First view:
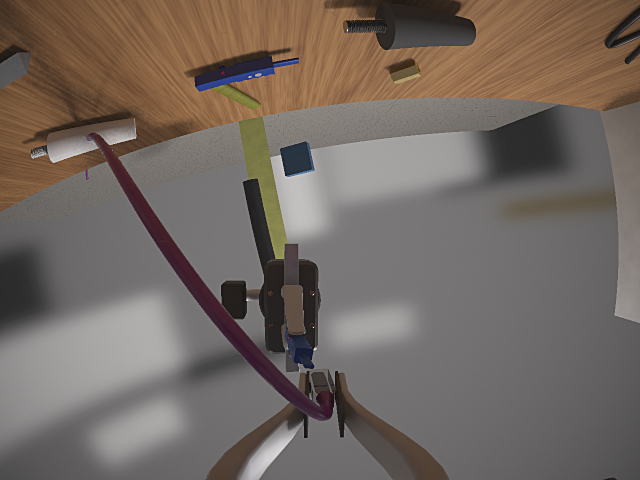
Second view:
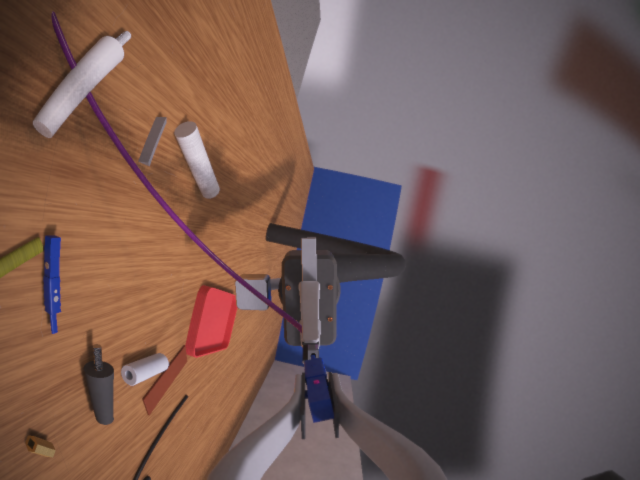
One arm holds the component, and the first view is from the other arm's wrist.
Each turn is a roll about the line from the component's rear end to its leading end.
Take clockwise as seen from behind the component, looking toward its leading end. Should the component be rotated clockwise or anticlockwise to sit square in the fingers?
Clockwise
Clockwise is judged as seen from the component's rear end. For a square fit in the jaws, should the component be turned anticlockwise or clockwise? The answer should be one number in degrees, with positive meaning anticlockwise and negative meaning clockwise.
-11
